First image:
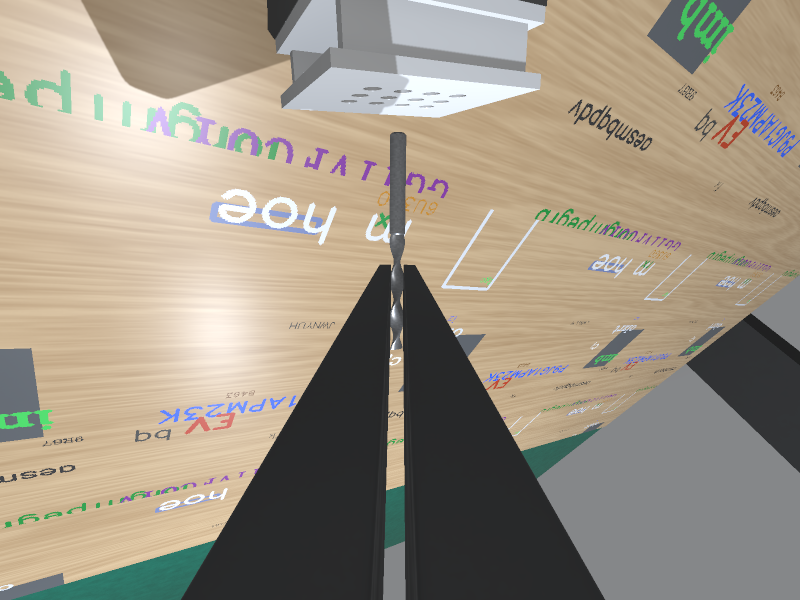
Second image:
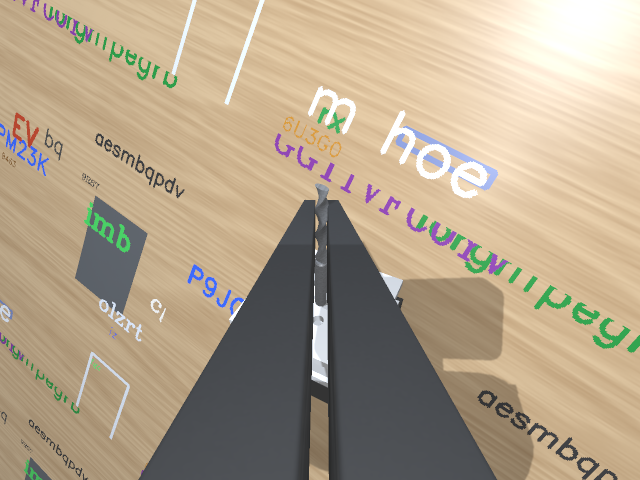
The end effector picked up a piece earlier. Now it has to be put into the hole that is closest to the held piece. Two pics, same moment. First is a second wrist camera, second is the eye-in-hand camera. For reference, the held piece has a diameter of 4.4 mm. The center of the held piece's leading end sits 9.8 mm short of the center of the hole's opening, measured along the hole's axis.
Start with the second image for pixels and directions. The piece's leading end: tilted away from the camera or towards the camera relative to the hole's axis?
away
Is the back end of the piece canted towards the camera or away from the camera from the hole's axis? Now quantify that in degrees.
7° towards
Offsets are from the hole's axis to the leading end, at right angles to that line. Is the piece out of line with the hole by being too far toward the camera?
No
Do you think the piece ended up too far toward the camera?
No
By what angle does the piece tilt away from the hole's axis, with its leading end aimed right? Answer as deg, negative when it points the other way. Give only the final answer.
-2
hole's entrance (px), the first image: [402, 91]
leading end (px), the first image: [398, 133]
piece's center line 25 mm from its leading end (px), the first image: [397, 227]
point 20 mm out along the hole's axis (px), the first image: [404, 172]
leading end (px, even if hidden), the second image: [320, 301]
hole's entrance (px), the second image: [317, 320]
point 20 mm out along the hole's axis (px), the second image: [316, 288]
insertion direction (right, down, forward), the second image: [0.02, 0.73, 0.69]
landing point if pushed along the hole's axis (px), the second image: [321, 316]
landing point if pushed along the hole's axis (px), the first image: [397, 93]
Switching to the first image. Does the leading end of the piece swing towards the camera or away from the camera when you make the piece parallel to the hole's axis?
towards
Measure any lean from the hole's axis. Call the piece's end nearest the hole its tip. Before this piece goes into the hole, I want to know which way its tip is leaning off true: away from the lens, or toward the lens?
Away from the lens
